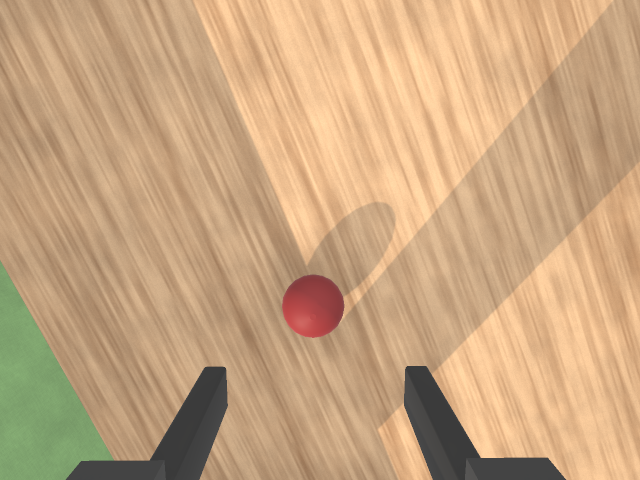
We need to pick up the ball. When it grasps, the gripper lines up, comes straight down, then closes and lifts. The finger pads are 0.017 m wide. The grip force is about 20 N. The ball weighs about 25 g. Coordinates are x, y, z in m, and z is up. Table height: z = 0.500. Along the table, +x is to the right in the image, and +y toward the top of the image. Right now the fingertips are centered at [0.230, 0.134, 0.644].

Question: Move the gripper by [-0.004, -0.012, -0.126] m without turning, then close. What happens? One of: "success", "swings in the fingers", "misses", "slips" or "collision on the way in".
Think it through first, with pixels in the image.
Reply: Open fingertips: [263, 305] and [355, 304]
Their height above the table: 0.018 m
Way in: clear.
The fingers overlap it by 0.025 m from their tips.
Width at the pads: 0.043 m
Once gripped, the pads press on it head-on.
Weight: about 25 g
Center of mass: [313, 305], 0.001 m horizontally from the middle of where it's gripped
The pads can hold that.
Answer: success

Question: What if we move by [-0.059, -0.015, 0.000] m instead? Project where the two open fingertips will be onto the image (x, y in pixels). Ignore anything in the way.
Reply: [69, 425] and [245, 424]

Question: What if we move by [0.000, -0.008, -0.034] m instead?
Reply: [245, 361] and [386, 361]

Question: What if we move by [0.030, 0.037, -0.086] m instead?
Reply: [310, 246] and [422, 245]

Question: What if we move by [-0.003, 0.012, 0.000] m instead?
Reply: [218, 356] and [398, 355]

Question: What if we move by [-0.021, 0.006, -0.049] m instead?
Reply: [207, 321] and [338, 320]

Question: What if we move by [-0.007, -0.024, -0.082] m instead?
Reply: [249, 348] and [358, 348]

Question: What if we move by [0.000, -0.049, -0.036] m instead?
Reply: [248, 439] and [383, 438]
